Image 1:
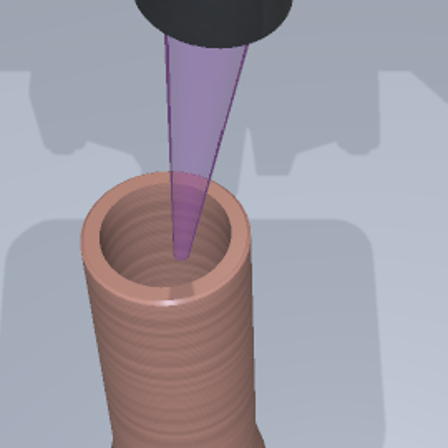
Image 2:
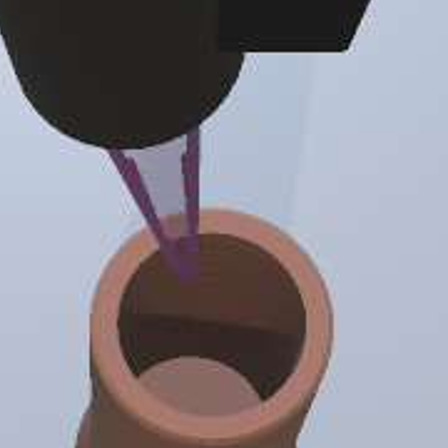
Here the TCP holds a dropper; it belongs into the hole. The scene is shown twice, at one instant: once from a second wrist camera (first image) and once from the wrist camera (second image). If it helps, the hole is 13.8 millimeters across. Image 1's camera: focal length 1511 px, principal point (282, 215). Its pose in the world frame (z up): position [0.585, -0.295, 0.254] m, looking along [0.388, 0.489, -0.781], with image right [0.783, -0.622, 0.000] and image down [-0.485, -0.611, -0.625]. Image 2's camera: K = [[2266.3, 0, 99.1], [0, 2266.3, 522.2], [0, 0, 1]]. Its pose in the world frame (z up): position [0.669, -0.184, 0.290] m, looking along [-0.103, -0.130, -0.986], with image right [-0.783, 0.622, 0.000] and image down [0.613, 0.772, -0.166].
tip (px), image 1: (181, 254)
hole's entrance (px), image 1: (165, 233)
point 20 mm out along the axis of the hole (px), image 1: (152, 103)
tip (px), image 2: (186, 270)
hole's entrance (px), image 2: (211, 324)
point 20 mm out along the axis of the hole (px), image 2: (227, 245)
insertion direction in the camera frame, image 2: [0.00, 0.17, 0.99]
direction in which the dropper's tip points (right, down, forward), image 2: [0.12, 0.22, 0.97]
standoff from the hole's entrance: 1.3 mm
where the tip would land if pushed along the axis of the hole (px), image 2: (185, 275)
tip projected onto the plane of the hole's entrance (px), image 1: (182, 261)
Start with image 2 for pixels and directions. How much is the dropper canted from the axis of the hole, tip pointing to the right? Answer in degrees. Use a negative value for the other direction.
7.3
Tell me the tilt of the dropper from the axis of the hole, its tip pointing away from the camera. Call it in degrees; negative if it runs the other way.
-2.2
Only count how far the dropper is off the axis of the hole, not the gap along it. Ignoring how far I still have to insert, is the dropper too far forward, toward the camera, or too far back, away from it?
It's too far back.
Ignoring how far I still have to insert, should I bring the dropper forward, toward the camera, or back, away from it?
I should bring it forward.
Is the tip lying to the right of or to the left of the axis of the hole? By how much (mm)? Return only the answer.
left, 2.5 mm
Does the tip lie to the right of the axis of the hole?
no
